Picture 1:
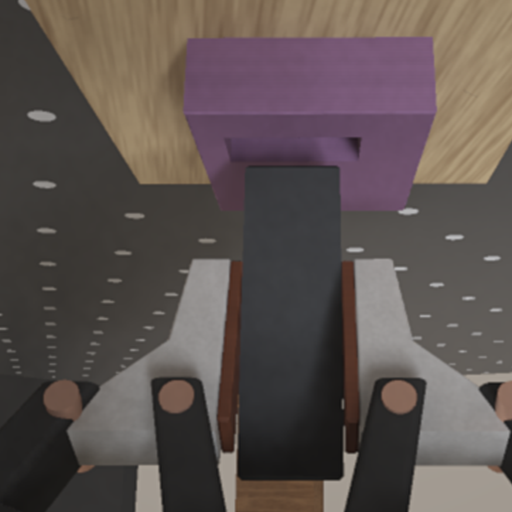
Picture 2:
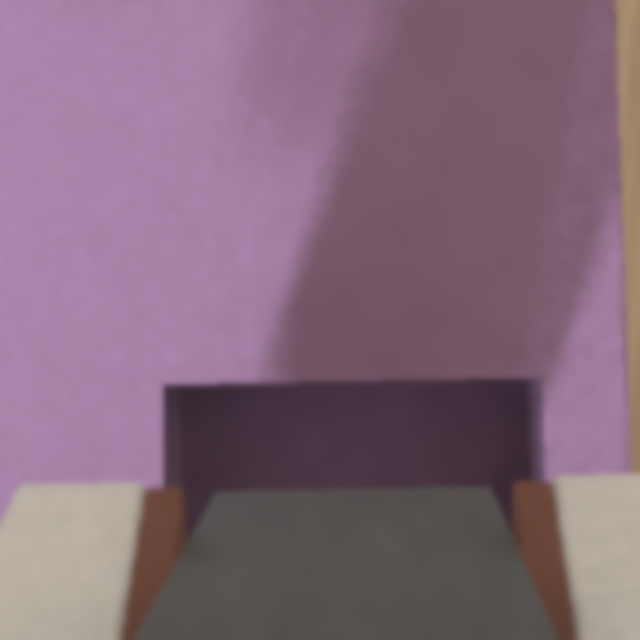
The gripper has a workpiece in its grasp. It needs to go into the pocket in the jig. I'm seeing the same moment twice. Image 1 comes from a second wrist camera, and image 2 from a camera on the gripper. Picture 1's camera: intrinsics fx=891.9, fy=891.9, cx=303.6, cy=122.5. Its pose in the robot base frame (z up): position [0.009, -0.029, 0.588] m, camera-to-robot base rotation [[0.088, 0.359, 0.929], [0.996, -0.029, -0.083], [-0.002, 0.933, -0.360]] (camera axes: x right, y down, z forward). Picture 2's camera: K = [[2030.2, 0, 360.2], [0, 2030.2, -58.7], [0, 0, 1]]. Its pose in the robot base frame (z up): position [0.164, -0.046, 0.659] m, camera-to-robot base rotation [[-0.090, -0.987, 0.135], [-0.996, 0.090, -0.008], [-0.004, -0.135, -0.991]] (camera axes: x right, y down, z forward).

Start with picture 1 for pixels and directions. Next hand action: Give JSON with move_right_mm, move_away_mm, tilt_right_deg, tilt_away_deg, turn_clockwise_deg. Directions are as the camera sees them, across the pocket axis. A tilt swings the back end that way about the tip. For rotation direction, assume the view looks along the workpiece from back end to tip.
{"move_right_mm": 0.0, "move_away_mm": 2.1, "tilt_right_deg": 0, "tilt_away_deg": 0, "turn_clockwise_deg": 0}
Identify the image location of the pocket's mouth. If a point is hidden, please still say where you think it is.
(293, 150)
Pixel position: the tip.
(293, 169)
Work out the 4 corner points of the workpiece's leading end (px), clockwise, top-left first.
(249, 165), (336, 165), (335, 172), (251, 172)
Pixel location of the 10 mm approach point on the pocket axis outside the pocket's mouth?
(293, 208)
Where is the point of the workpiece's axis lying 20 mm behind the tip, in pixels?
(292, 292)
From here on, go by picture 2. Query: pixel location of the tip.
(354, 535)
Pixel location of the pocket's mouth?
(354, 487)
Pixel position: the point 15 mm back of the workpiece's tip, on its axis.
(351, 583)
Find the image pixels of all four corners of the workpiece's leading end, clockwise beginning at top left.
(228, 501), (478, 496), (480, 569), (229, 573)
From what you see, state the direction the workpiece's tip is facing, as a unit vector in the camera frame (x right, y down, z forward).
[0.00, 0.13, 0.99]
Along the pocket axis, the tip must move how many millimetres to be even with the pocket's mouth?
4.0 mm
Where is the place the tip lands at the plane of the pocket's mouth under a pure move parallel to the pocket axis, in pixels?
(354, 524)
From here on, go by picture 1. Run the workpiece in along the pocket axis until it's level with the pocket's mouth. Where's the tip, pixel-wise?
(293, 145)
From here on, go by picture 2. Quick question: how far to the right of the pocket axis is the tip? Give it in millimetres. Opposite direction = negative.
0.0
